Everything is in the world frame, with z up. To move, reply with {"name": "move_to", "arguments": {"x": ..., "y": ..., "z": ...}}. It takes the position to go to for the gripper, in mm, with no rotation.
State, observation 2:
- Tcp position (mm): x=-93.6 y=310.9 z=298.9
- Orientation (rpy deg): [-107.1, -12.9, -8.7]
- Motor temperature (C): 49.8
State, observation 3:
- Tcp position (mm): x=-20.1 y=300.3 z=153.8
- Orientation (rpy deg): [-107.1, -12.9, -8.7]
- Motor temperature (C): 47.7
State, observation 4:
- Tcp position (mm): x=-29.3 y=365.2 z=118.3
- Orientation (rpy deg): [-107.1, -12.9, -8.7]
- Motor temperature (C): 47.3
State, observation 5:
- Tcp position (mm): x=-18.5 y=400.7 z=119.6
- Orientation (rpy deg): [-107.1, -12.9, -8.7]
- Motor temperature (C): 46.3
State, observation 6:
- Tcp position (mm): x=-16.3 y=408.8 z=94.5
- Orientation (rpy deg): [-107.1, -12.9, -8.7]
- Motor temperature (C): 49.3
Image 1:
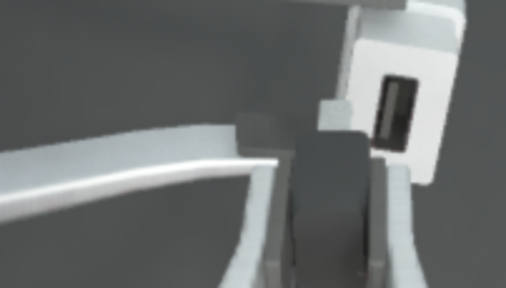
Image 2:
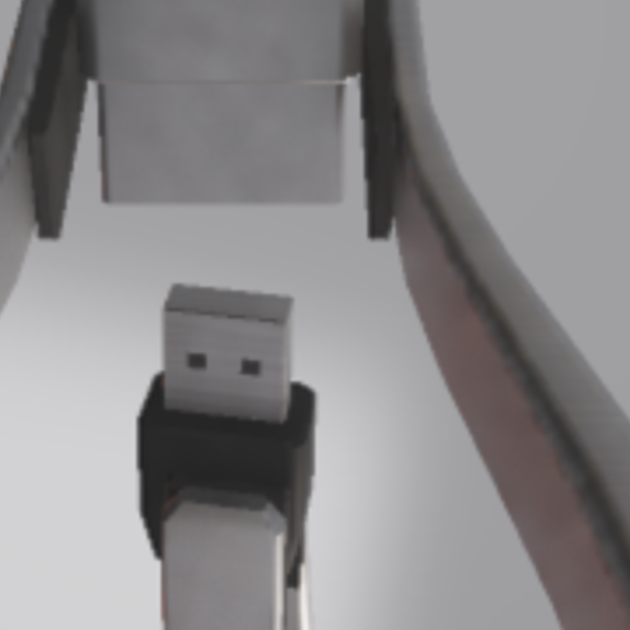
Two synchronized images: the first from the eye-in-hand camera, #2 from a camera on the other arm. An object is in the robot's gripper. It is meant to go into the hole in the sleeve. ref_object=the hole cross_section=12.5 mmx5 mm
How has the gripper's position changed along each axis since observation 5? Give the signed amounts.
x=2.2 y=8.1 z=-25.1
